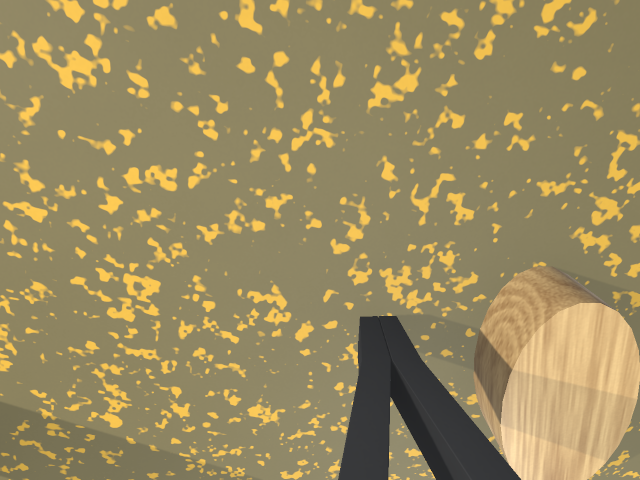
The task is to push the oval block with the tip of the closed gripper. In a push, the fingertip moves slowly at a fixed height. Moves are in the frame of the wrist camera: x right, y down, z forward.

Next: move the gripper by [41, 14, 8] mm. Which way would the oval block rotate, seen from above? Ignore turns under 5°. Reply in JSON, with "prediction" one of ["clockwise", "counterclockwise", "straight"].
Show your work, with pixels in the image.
The push goes from [376, 331] to [509, 370].
In the image, it goes mostly right.
The center of mass is at [548, 388]. Projected to the push's height, it's at [542, 381].
The push's line passes through the center of mass.
Pushing right, through the center of mass, slides it with almost no turn.
Answer: {"prediction": "straight"}
